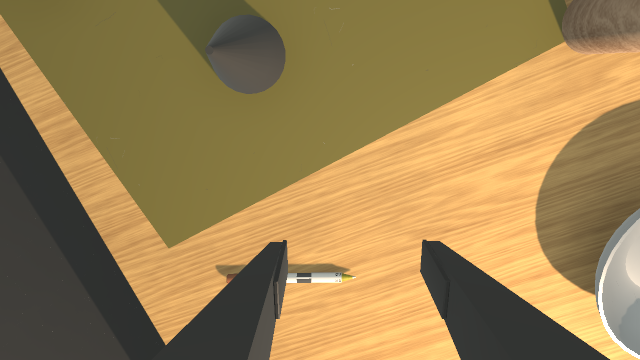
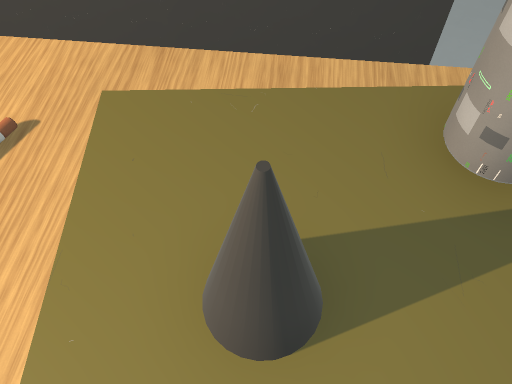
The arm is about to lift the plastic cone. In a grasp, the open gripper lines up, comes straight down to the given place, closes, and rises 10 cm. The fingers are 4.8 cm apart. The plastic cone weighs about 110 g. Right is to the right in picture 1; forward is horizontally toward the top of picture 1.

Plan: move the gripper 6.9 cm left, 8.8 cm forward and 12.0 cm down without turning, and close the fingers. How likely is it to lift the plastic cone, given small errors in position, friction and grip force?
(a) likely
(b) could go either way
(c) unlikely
c
